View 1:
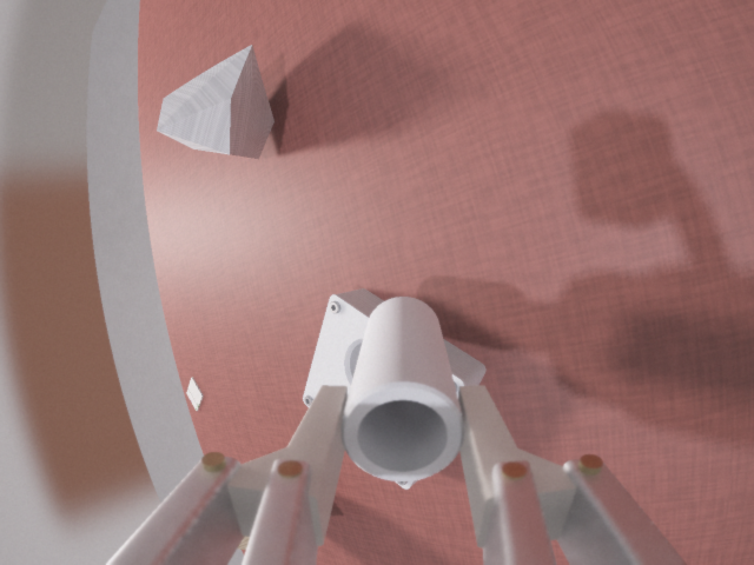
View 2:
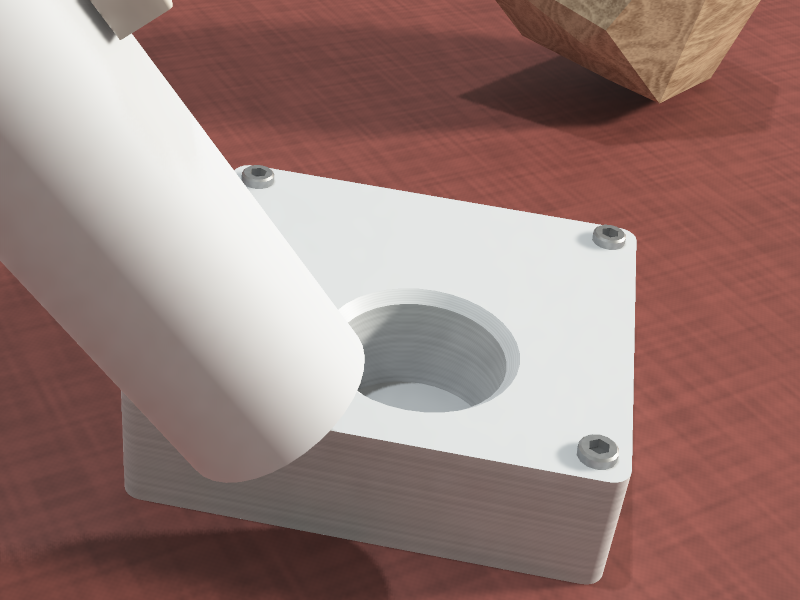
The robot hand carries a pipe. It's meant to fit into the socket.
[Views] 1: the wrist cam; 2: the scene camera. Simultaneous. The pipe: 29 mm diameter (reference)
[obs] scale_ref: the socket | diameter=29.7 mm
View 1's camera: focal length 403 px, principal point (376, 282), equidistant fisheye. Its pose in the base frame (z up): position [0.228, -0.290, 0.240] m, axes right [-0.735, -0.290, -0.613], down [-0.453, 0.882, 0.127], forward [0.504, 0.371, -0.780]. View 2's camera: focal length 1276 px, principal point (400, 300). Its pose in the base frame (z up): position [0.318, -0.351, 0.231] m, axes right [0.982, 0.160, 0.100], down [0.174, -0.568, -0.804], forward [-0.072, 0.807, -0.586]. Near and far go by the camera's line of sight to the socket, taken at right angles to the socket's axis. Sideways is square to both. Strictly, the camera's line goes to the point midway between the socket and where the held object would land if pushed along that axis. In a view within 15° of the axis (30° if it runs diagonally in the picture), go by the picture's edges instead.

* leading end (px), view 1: (403, 332)
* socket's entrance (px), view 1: (369, 371)
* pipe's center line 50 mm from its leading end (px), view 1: (403, 394)
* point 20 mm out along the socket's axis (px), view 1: (341, 384)
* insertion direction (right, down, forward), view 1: [0.61, -0.13, 0.78]
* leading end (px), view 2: (274, 398)
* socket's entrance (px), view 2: (421, 346)
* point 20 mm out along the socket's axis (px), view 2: (435, 249)
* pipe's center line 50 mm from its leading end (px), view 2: (47, 127)
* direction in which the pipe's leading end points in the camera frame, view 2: [0.48, 0.68, 0.56]
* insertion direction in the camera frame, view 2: [-0.10, 0.80, 0.59]
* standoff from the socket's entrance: 15.9 mm
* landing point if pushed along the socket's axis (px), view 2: (269, 480)
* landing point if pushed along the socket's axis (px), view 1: (424, 323)
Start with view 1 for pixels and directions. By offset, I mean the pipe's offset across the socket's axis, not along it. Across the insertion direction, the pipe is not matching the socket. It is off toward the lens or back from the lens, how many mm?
Toward the lens, 40.4 mm.
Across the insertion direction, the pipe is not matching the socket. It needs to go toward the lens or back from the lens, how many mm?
Back from the lens, 40.4 mm.
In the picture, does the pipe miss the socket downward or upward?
It misses upward in the picture.
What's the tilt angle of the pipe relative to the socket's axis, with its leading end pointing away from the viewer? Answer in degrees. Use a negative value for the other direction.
+28
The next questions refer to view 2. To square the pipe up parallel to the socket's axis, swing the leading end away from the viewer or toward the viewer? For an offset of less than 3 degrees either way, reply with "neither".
toward
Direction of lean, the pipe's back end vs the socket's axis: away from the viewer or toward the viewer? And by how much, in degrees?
toward, 5 degrees
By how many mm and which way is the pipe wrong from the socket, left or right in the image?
21.6 mm left
